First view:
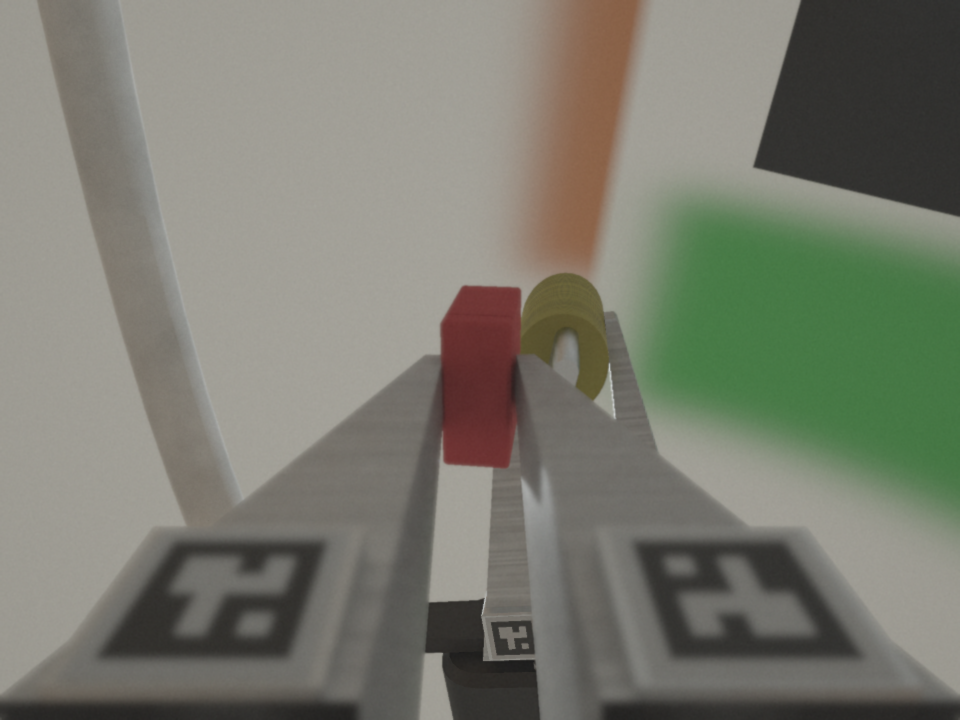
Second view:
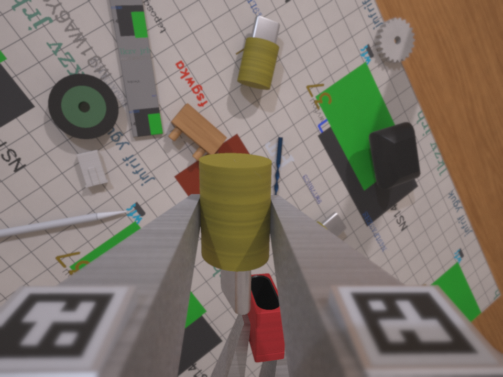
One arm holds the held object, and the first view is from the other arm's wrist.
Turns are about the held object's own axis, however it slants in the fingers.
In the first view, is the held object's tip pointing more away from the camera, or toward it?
Toward
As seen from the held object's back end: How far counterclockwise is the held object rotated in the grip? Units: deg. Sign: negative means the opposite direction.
19
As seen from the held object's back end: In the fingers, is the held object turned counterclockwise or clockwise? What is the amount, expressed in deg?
Counterclockwise, 19°
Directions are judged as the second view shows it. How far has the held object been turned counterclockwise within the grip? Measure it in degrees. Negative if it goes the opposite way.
19
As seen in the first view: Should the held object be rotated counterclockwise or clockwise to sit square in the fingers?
Counterclockwise
